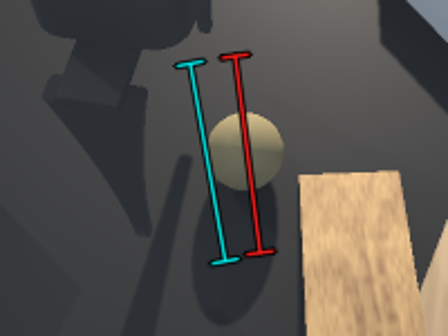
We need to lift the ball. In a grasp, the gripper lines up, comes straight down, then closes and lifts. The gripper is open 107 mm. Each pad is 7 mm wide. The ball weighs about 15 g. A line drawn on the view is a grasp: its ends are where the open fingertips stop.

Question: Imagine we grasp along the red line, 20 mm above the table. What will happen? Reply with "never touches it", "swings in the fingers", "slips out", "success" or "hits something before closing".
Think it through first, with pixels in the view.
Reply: Open fingertips: [235, 56] and [260, 252]
Way in: clear.
The fingers overlap it by 16 mm from their tips.
Width at the pads: 35 mm
Once gripped, the pads press on it about 10° from head-on.
Weight: about 15 g
Center of mass: [245, 151], 1 mm horizontally from the middle of where it's gripped
The pads can hold that.
Answer: success
